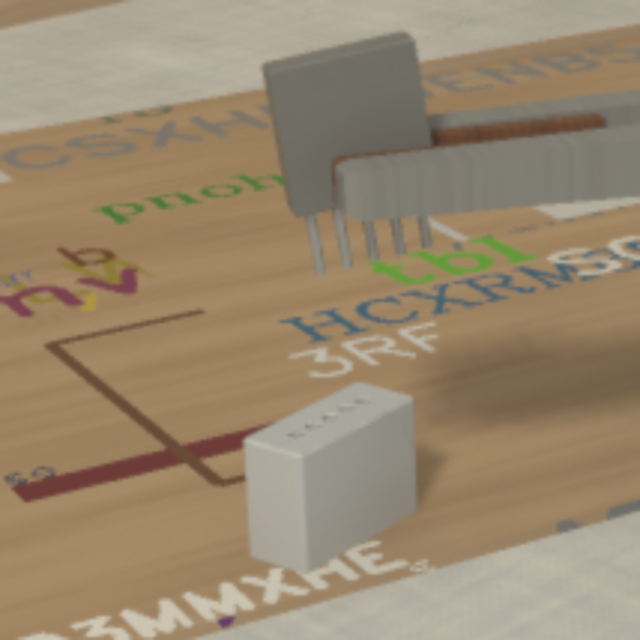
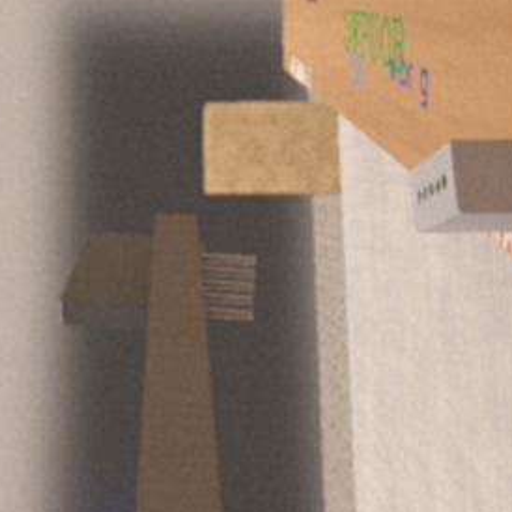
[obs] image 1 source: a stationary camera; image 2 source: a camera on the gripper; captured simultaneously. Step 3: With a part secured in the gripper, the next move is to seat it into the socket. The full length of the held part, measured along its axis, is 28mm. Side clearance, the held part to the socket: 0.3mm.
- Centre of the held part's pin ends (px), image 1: x=374, y=259
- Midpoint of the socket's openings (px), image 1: x=330, y=416
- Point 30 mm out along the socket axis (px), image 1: x=321, y=203
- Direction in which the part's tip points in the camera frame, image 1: [0.16, 0.93, 0.33]
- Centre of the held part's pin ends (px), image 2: x=254, y=286
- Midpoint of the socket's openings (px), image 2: x=431, y=189
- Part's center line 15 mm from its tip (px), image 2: x=156, y=280
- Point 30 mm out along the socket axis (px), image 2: x=231, y=189
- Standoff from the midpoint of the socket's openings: 26.6 mm
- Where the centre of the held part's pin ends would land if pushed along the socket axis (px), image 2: x=430, y=286
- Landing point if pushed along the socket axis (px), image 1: x=381, y=454

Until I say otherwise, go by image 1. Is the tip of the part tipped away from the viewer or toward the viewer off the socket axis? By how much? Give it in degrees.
3° away

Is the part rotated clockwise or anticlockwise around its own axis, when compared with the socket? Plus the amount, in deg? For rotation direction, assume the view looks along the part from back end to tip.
37° clockwise

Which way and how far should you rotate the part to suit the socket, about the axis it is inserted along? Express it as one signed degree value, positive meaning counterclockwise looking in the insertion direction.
+37°

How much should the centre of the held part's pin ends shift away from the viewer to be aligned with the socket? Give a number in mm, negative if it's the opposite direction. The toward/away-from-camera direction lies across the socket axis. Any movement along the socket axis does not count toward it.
13.3
